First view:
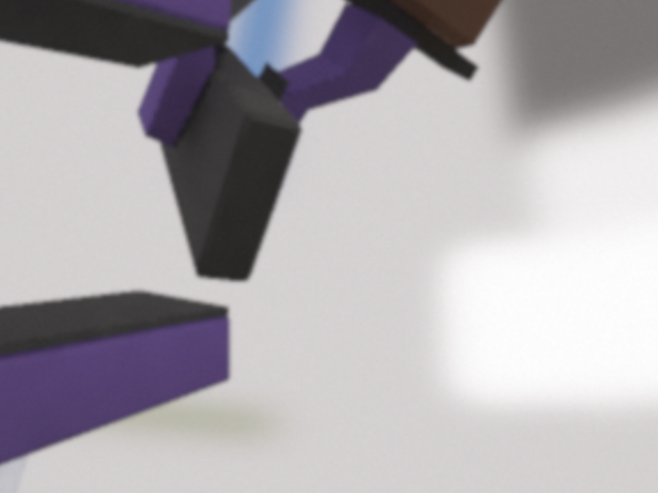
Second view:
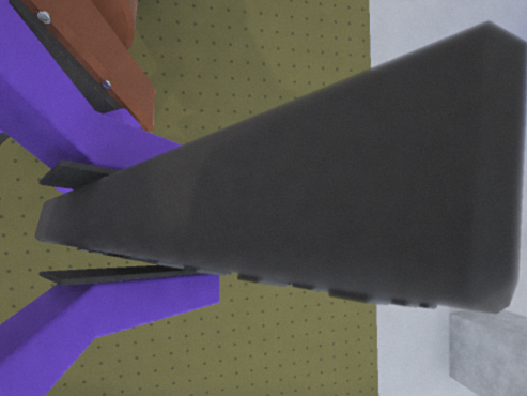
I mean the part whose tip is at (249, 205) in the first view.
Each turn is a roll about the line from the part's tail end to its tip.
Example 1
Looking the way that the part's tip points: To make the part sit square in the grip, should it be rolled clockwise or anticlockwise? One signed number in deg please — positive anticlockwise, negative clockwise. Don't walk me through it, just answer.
11
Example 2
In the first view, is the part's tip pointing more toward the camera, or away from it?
Toward
